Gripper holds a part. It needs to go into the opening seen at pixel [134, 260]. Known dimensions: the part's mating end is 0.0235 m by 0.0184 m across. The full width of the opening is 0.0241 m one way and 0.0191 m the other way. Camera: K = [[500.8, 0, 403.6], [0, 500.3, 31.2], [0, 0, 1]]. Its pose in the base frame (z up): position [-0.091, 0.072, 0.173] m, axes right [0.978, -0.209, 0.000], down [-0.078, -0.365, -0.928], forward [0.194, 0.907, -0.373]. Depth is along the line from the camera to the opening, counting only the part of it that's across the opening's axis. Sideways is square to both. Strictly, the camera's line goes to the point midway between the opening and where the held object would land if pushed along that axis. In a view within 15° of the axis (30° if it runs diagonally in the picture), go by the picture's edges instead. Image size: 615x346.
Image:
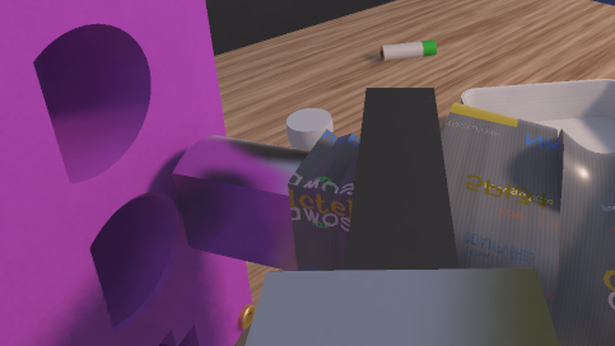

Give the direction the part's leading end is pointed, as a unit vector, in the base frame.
[-0.89, 0.45, 0.00]
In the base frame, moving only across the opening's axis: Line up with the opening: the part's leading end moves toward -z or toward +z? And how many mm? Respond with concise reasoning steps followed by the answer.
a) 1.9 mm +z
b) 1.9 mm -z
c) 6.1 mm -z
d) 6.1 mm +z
Move toward the bottom of the picture ≈ 15.3 mm, along [-0.35, -0.67, -0.66]
Move away from the viewer ≈ -5.2 mm, along [0.30, 0.58, -0.76]
z: 15.3 × -0.66 + -5.2 × -0.76 = -6.1 mm
Answer: c
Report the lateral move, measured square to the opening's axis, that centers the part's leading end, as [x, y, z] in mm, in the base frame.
[-6.9, -13.3, -6.1]
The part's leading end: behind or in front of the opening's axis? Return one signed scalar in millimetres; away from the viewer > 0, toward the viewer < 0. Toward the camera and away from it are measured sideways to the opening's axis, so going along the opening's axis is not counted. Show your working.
Leading end at (199,189), opening at (134,260)
Gap along the axis ≈ 4.9 mm
Pushed straight in, it lands at (180,185)
Its miss has a component of 15.5 px away from the viewer
Scale that way ≈ 2.99 px/mm
Offset = 15.5 / 2.99 = 5.2 mm
Answer: 5.2
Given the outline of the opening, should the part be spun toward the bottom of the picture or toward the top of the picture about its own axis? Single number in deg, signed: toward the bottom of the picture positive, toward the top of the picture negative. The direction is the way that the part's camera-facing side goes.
-1
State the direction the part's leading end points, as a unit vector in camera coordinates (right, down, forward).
[-0.97, -0.10, 0.24]
